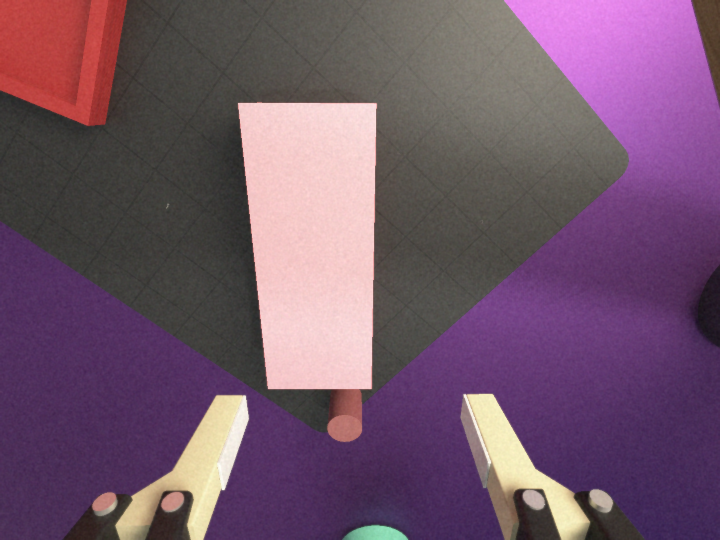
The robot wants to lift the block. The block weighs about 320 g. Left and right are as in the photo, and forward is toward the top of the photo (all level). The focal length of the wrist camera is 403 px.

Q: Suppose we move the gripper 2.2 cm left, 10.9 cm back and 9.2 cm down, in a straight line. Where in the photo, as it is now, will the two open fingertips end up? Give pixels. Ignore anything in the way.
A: (268, 441) and (376, 440)

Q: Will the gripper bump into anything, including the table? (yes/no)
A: no
